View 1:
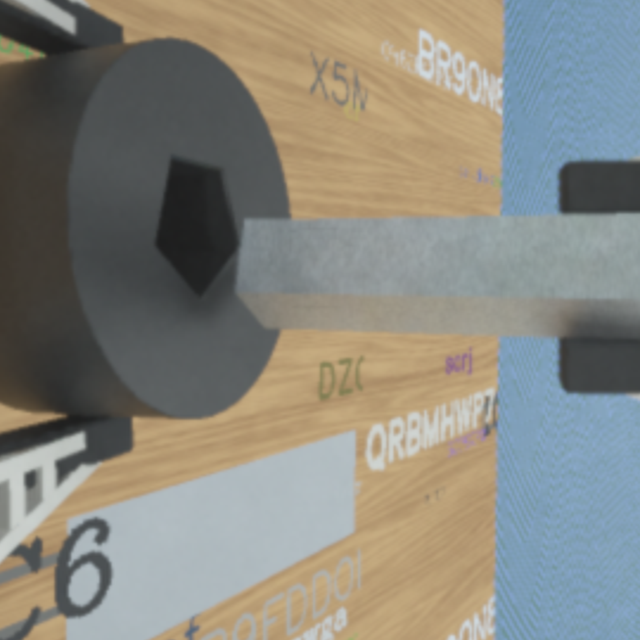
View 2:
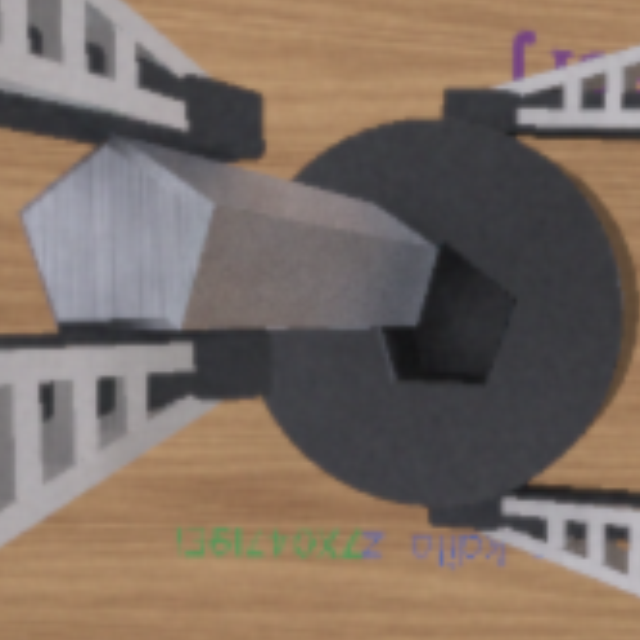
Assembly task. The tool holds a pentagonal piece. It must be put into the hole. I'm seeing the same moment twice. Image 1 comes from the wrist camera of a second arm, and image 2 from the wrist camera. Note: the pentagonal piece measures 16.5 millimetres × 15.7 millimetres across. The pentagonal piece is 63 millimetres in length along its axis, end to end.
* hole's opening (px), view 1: (201, 224)
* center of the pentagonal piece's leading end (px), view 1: (257, 268)
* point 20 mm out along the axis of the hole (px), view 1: (333, 216)
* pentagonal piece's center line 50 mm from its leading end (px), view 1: (618, 270)
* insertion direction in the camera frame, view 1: [-0.94, 0.03, 0.34]
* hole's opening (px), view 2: (440, 320)
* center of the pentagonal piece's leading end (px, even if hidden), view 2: (378, 272)
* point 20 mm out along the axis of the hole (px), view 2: (397, 327)
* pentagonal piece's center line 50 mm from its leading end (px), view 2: (188, 250)
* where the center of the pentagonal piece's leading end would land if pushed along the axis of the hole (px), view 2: (389, 272)
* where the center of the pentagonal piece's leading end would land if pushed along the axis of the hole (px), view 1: (230, 269)

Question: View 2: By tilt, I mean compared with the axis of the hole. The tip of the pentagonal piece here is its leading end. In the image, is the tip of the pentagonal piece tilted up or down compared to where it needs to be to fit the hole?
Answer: down

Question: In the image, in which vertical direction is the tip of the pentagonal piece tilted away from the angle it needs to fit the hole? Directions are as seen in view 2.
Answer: Down

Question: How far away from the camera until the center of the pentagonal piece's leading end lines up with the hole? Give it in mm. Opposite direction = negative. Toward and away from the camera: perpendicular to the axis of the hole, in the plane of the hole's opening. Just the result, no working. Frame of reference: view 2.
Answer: -6.5

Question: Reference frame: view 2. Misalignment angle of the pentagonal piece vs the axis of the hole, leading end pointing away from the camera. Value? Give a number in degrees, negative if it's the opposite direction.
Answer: -2

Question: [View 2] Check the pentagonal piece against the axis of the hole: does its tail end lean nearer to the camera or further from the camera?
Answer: further

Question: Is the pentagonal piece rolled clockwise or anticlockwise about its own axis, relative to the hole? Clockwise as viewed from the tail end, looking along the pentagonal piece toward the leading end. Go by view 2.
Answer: anticlockwise

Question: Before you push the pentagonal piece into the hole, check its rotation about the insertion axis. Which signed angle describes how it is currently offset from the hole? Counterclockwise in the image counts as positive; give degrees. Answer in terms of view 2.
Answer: +4°
